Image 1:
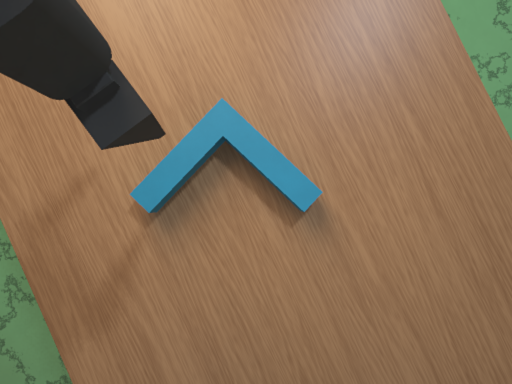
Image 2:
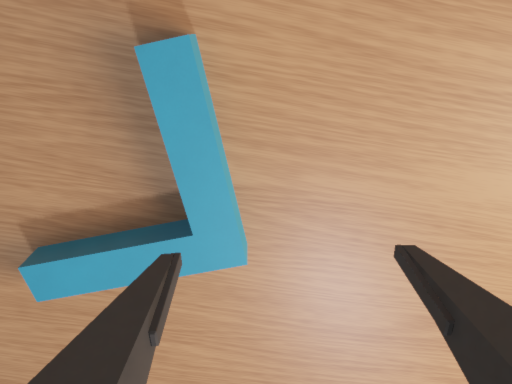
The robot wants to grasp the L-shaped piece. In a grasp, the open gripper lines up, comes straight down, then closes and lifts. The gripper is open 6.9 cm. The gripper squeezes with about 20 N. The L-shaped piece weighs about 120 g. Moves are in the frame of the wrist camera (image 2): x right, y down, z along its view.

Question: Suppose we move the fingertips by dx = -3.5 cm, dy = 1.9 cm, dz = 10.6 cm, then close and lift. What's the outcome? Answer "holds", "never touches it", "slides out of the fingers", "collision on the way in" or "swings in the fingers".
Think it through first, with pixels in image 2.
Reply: Open fingertips: (159, 257) and (271, 253)
Their height above the table: 0.8 cm
Way in: a finger hits the L-shaped piece at (150, 268).
Answer: collision on the way in
